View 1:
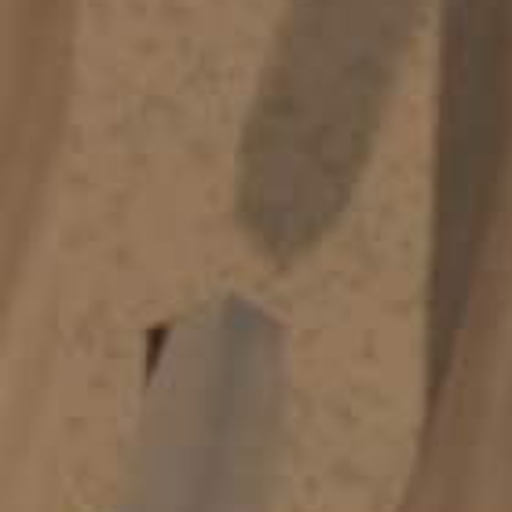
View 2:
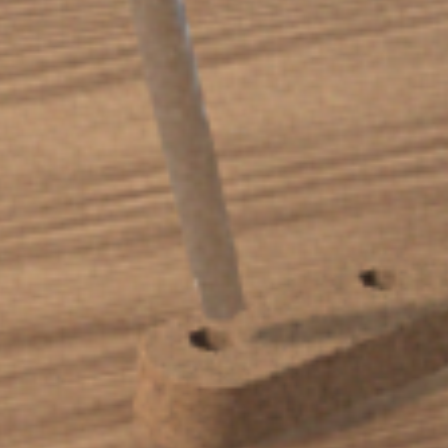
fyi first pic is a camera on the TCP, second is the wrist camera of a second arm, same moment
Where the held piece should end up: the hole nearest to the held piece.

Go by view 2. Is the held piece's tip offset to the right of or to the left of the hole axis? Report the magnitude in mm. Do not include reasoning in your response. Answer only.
1.5 mm right
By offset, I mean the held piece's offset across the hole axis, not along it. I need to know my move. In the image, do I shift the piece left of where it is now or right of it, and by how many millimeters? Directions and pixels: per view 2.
Left of it, 1.5 mm
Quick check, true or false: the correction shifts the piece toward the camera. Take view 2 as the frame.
False
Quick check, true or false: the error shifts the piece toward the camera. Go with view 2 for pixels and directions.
True
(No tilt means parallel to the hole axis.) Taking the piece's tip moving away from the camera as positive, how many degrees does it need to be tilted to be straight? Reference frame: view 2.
-15°
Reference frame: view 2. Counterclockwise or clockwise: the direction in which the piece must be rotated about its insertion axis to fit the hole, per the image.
clockwise
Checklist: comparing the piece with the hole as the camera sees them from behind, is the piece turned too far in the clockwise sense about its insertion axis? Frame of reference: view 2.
No
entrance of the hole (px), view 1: [205, 365]
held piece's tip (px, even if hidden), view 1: [230, 353]
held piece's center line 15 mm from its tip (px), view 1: [212, 424]
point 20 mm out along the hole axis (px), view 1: [184, 334]
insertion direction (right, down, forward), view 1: [-0.02, 0.15, 0.99]
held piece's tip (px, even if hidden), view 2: [223, 308]
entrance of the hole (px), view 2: [210, 339]
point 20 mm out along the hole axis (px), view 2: [223, 240]
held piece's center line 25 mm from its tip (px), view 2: [199, 200]
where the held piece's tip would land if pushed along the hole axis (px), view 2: [218, 344]
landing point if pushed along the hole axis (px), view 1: [236, 364]
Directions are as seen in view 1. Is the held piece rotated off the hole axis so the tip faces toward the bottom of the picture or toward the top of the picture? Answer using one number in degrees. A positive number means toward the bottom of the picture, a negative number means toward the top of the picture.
-21
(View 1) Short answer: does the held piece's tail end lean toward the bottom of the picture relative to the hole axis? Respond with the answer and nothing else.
yes
